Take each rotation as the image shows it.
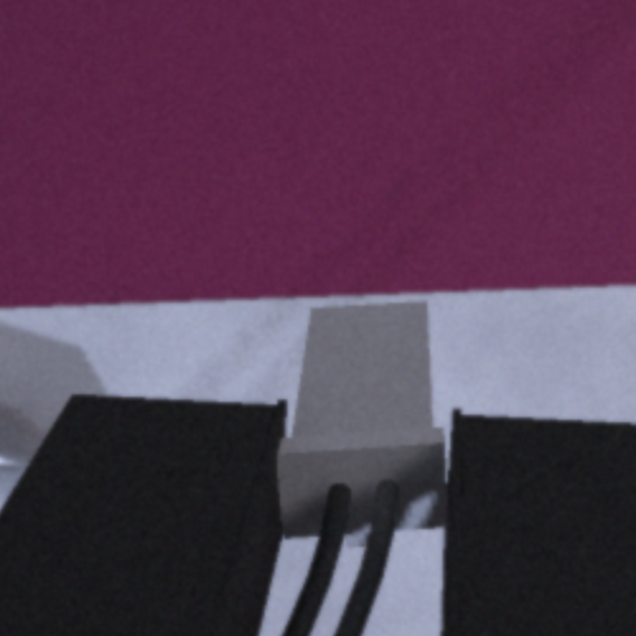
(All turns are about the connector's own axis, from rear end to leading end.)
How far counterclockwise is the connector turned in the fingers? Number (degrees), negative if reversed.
6
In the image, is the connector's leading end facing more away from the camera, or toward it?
Away
